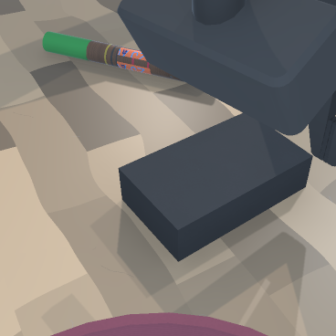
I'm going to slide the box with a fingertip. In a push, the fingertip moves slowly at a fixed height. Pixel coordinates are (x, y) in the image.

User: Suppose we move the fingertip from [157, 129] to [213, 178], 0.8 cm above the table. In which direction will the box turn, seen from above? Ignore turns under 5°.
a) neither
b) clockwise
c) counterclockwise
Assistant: a
